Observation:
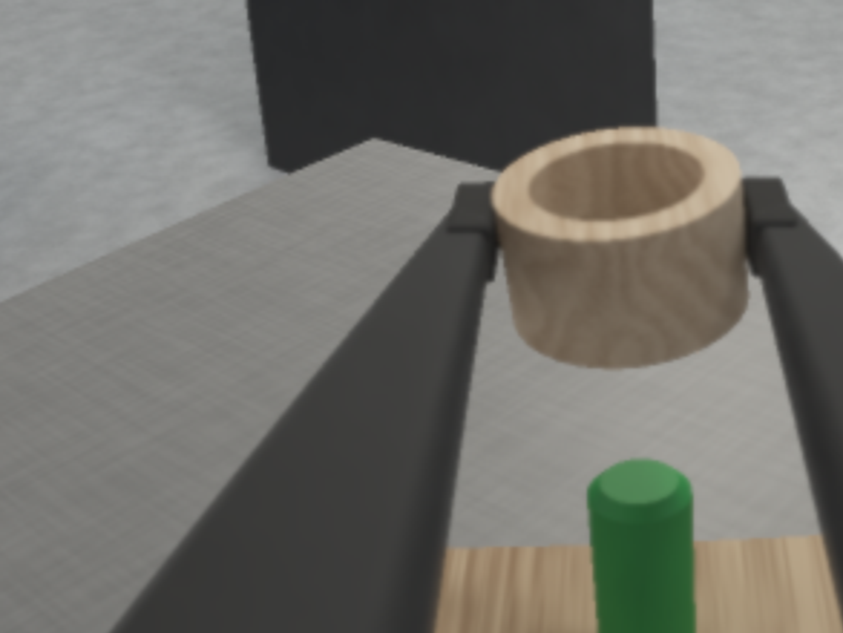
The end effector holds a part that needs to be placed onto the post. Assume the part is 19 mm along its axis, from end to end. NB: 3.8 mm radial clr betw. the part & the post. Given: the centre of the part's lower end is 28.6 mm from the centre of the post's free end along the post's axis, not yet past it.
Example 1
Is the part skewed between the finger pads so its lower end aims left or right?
Right
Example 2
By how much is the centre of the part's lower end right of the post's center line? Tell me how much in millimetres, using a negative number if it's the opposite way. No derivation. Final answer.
0.1
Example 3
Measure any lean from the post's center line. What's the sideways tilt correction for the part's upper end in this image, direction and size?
Right, 3°
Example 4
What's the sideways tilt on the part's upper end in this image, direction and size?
Left, 3°
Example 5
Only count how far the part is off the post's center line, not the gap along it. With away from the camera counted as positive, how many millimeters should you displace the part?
-1.3 mm
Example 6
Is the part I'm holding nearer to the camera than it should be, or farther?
It's farther than it should be.
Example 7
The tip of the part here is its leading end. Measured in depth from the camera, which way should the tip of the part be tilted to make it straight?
Toward the camera
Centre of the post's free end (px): (638,480)
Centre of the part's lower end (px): (630,303)
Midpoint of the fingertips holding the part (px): (620,205)
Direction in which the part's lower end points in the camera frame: [0.09, 0.87, 0.48]
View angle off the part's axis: 59°
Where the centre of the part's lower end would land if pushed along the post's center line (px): (639,475)
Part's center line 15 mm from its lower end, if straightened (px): (625,202)
